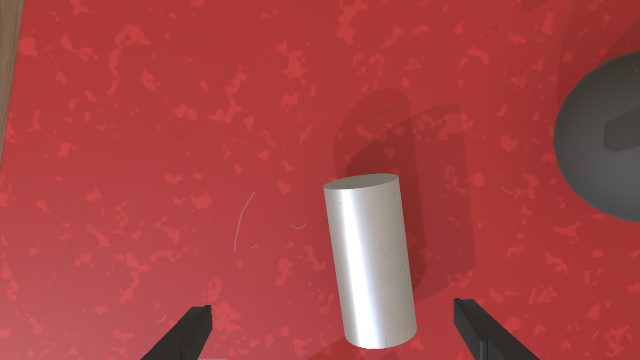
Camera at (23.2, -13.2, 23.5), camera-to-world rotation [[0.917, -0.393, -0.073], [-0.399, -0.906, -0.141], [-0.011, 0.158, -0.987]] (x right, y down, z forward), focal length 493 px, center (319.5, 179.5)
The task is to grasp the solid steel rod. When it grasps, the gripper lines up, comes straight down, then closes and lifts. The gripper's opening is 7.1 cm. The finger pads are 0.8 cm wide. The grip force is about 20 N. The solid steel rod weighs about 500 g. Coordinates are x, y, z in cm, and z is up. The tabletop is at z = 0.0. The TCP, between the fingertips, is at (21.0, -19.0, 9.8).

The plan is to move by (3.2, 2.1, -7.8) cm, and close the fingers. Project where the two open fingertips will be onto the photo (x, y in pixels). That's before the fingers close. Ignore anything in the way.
(297, 172) and (459, 167)

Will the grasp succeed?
No

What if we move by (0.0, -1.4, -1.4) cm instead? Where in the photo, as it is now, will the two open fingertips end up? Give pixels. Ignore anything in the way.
(239, 335) and (456, 330)
